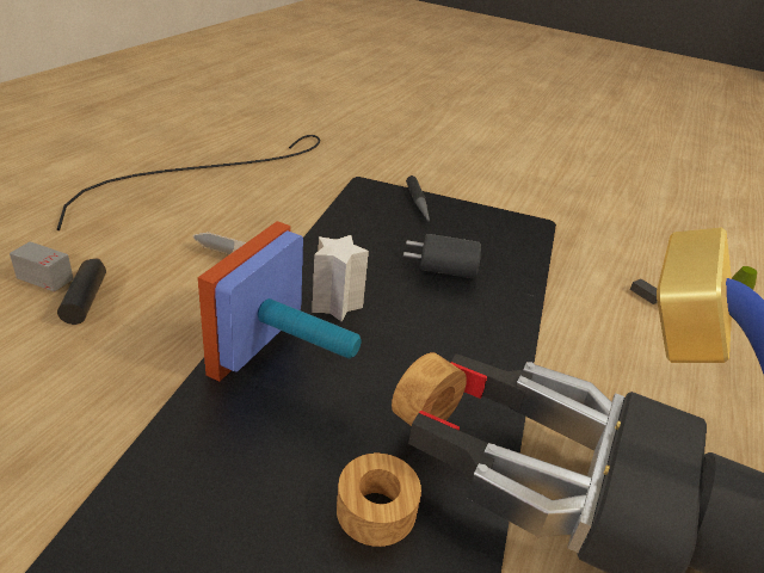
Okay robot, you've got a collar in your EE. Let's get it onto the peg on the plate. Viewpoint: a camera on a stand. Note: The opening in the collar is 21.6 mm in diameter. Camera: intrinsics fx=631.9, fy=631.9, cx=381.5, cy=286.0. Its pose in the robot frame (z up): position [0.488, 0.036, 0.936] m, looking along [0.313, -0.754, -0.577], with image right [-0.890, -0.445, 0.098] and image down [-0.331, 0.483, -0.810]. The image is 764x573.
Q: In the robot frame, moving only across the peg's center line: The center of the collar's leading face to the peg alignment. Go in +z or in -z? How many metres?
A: 0.0096 m +z

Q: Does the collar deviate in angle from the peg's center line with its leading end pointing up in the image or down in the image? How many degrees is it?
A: 12 degrees up

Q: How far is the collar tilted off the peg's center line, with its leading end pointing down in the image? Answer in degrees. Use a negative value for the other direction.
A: -12

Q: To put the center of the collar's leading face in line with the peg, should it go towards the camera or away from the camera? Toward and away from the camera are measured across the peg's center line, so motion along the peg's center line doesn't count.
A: Towards

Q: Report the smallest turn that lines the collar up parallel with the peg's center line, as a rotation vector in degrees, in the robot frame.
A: [0, -1, 18]

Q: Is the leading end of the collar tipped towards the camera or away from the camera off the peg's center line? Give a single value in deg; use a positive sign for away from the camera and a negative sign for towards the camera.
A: 13

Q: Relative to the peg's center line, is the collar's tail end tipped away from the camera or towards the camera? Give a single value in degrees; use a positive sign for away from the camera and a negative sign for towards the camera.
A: -13

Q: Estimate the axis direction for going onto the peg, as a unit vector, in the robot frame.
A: [1.00, 0.00, 0.00]

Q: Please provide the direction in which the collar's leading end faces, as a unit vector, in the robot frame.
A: [0.95, -0.30, -0.01]
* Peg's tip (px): (356, 347)
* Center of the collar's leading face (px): (416, 383)
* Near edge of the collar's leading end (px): (402, 376)
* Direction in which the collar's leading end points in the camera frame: [-0.71, -0.45, 0.54]
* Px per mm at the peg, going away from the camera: 0.5

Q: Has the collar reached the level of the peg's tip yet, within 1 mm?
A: No
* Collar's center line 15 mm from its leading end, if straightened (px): (439, 393)
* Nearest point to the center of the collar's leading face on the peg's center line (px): (417, 373)
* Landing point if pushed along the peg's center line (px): (356, 358)
